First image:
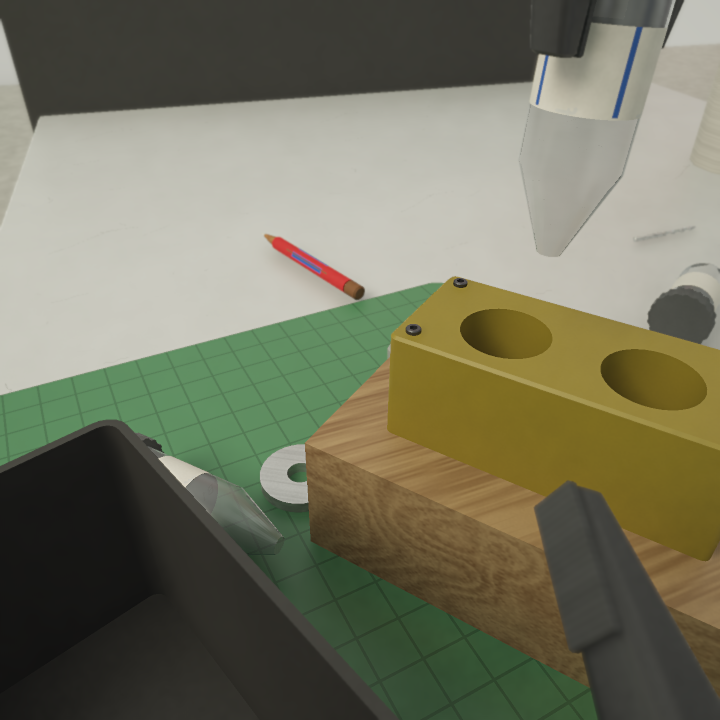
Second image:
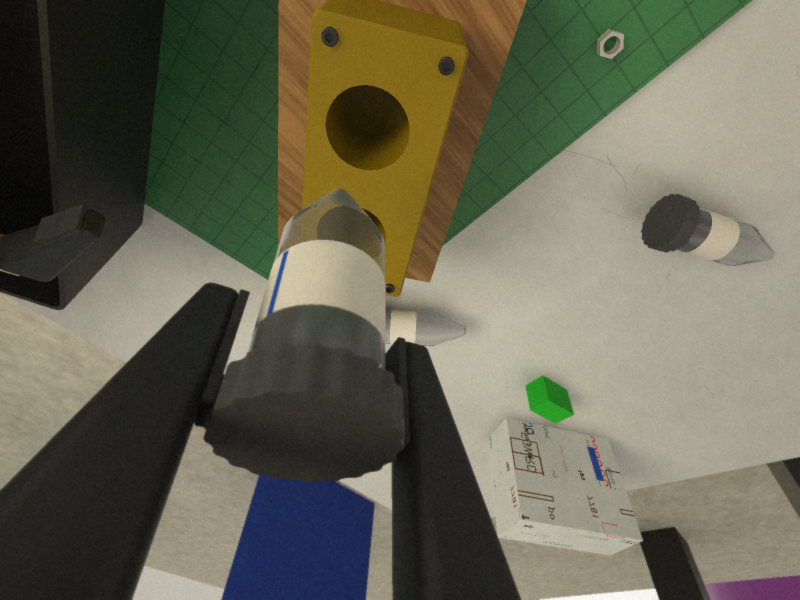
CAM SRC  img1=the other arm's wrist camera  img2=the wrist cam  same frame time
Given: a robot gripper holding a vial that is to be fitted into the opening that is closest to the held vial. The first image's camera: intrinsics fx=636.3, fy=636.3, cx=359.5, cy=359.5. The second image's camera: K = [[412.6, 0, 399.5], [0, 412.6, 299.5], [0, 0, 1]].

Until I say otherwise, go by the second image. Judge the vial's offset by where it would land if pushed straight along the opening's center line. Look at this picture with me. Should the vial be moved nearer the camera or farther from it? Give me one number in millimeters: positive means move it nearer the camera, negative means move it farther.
+9 mm
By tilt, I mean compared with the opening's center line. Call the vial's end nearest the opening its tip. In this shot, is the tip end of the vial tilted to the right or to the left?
It's tilted to the left.
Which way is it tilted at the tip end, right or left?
left
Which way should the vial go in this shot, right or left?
It should go right.
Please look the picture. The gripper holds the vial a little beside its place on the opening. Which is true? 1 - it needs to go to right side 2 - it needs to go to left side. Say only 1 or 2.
1
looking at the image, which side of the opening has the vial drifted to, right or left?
left
